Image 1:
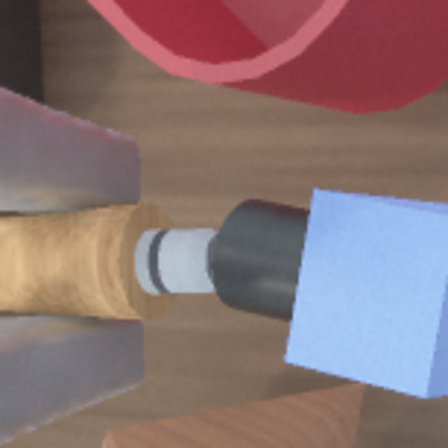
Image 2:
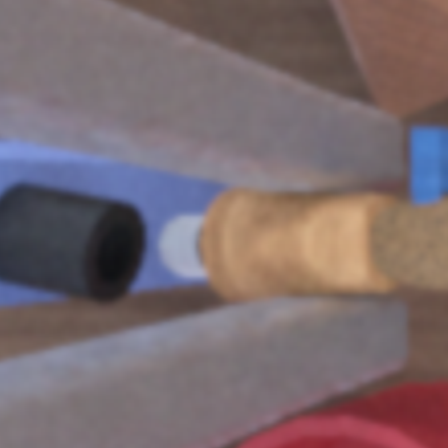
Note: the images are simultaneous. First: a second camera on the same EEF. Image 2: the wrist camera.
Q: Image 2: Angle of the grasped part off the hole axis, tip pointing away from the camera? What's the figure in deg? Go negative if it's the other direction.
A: 10
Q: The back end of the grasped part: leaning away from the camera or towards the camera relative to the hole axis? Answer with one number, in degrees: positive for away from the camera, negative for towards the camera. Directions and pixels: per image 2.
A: -10
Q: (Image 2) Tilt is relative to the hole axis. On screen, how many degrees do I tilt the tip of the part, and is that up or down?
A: 10°, up
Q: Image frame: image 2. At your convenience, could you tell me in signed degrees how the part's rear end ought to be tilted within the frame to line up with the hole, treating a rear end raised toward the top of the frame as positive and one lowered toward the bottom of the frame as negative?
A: -10°
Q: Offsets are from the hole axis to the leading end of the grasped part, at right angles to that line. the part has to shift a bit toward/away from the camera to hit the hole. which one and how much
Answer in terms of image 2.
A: toward, 2.7 mm
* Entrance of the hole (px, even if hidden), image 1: [247, 254]
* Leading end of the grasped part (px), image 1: [218, 260]
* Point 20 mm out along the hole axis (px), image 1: [110, 223]
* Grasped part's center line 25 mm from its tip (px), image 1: [34, 263]
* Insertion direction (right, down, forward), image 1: [0.89, 0.19, -0.41]
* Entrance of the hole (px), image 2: [116, 252]
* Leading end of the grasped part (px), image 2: [177, 246]
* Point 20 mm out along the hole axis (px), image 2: [268, 283]
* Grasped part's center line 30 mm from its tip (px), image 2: [390, 242]
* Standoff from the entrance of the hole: 6.0 mm
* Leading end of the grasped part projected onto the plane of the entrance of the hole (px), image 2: [132, 237]
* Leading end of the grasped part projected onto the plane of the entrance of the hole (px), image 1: [260, 270]
